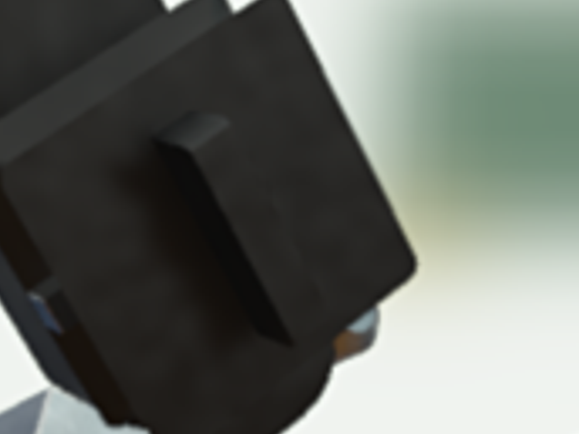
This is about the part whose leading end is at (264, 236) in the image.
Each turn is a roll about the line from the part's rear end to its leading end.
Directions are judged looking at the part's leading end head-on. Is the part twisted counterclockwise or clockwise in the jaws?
clockwise
